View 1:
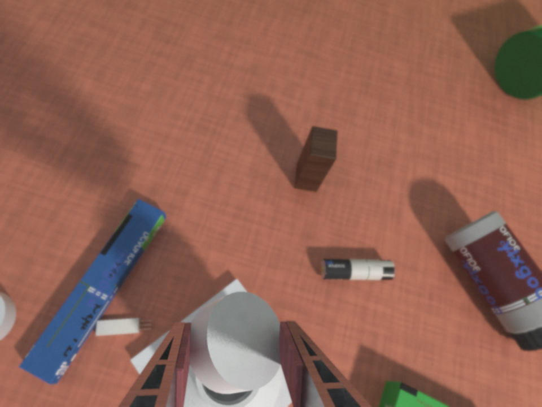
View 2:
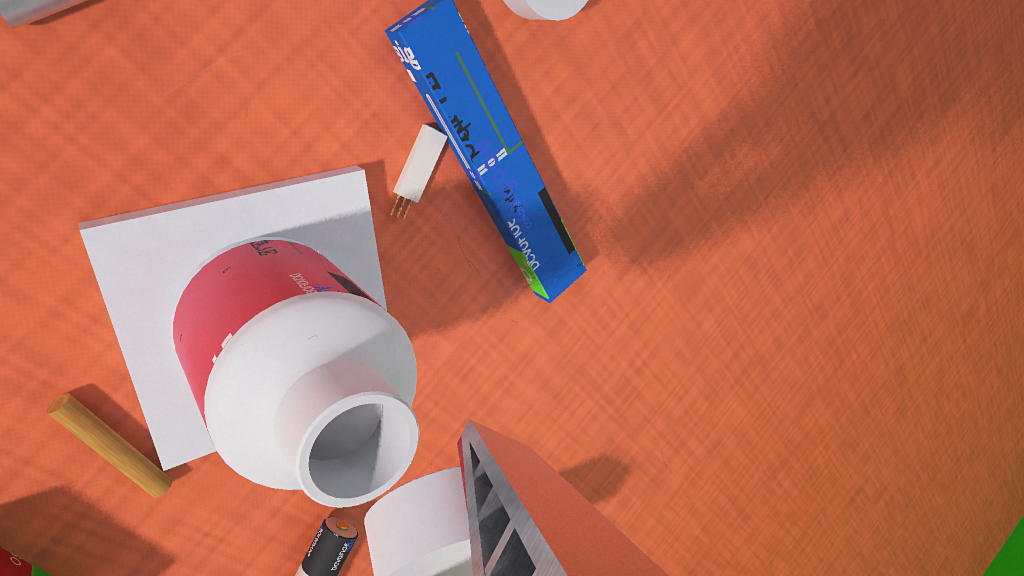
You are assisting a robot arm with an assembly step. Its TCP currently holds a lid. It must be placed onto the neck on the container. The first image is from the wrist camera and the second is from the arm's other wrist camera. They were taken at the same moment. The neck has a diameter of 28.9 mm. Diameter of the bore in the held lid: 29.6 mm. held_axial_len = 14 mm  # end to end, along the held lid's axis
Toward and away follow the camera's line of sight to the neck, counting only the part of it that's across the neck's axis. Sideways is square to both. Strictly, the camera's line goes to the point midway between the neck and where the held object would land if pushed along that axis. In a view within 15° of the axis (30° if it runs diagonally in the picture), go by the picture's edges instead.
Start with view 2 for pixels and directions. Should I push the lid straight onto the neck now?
No. Tilt the lid's tail end 23° right and 23° towards the camera, pivoting on its leading end. Shift the lid 7 mm left and 8 mm towards the camera. Then guide it straight on.

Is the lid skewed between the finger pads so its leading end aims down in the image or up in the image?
up
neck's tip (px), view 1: (229, 373)
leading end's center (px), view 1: (226, 344)
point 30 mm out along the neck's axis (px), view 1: (233, 375)
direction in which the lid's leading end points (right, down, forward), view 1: [-0.63, 0.42, 0.66]
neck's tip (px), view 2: (361, 451)
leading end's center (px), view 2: (444, 500)
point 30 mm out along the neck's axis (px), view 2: (420, 532)
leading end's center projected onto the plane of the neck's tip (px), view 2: (403, 450)
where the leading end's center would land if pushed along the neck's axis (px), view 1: (224, 347)
